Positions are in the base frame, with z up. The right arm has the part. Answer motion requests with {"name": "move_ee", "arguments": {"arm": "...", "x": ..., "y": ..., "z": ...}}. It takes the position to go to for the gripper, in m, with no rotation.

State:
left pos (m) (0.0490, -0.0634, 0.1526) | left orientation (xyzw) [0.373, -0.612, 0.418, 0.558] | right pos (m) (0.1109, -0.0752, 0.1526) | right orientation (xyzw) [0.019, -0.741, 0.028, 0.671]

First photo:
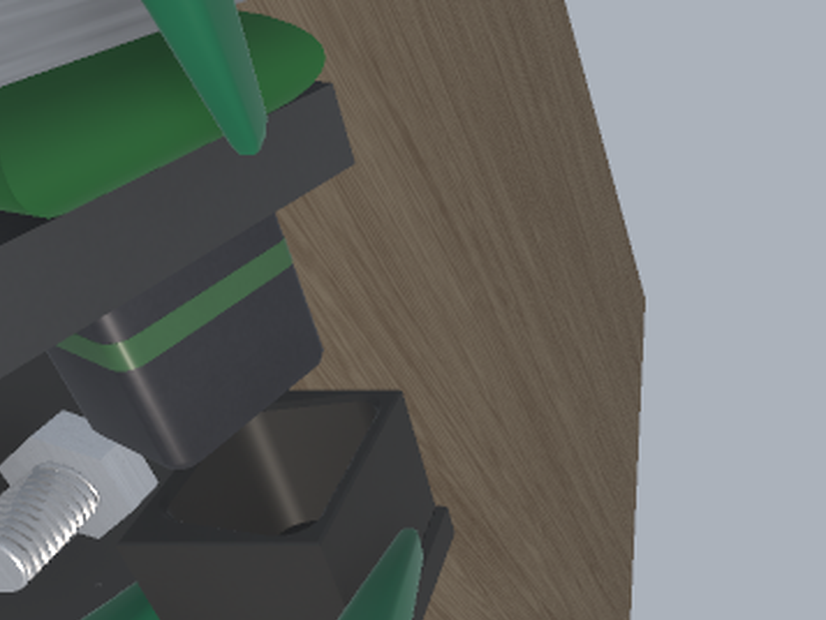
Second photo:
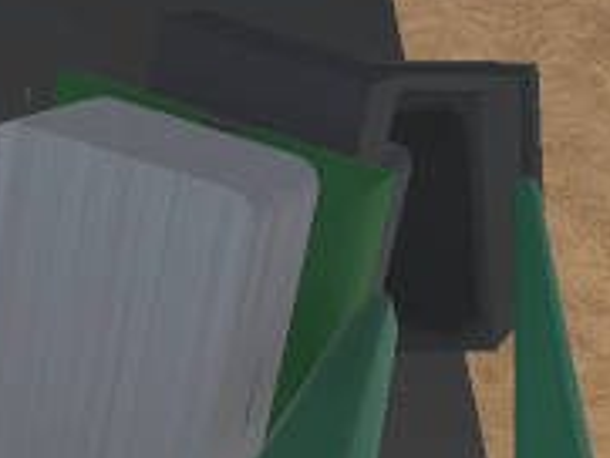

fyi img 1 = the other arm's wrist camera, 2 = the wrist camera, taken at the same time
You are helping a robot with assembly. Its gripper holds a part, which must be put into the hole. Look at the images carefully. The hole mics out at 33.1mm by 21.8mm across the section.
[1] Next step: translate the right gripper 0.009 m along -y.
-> {"name": "move_ee", "arguments": {"arm": "right", "x": 0.1109, "y": -0.0842, "z": 0.1526}}
